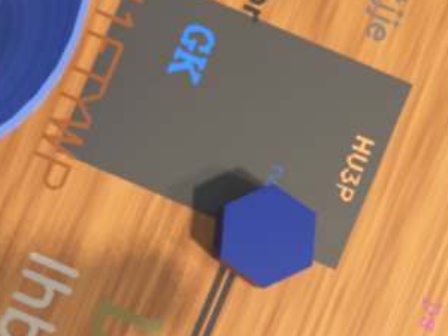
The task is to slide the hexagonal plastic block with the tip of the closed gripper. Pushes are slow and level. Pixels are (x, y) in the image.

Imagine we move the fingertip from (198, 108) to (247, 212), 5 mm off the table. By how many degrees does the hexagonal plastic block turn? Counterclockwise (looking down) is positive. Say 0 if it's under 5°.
0
